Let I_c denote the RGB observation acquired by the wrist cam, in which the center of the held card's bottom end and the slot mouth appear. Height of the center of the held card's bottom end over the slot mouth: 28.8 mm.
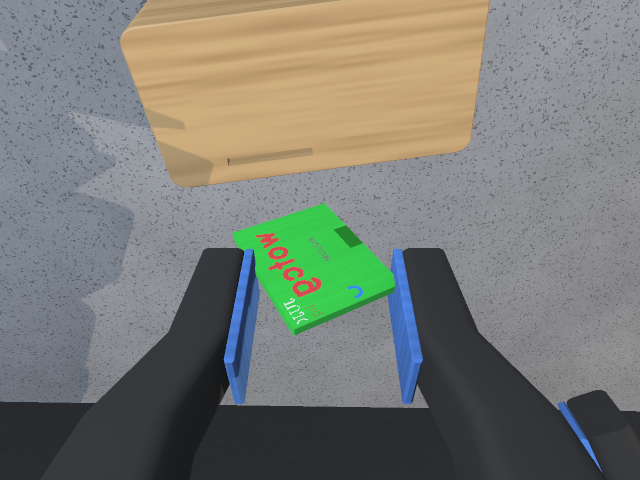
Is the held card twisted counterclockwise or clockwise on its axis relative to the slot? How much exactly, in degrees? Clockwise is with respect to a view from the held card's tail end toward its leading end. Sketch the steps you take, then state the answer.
Across its leading end, its midline runs from [232, 235] to [324, 206]
Matched to the slot, that would run from [233, 239] to [324, 202]
So it's rolled about 5° clockwise
=> 5° clockwise
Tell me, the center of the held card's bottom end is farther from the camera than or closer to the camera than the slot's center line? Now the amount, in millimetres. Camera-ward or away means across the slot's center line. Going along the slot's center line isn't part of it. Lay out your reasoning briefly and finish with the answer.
Leading end at [280, 220], slot at [270, 156]
Gap along the axis ≈ 28.8 mm
Pushed straight in, it lands at [277, 158]
Its miss has a component of 1.5 px farther from the camera
Scale that way ≈ 3.07 px/mm
Offset = 1.5 / 3.07 = 0.5 mm
=> 0.5 mm farther
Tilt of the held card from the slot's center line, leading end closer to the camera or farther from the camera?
farther
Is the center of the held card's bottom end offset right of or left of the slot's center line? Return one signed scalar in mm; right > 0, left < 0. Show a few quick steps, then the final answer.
Leading end at [280, 220], slot at [270, 156]
Gap along the axis ≈ 28.8 mm
Pushed straight in, it lands at [277, 158]
Its miss has a component of 7.8 px right
Scale that way ≈ 3.51 px/mm
Offset = 7.8 / 3.51 = 2.2 mm
=> 2.2
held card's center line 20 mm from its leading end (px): [320, 270]
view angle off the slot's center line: 30°
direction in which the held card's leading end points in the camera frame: [-0.48, -0.56, 0.67]
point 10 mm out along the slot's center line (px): [270, 175]
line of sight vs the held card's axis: 42°
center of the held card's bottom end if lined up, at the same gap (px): [270, 219]
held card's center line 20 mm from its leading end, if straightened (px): [282, 280]
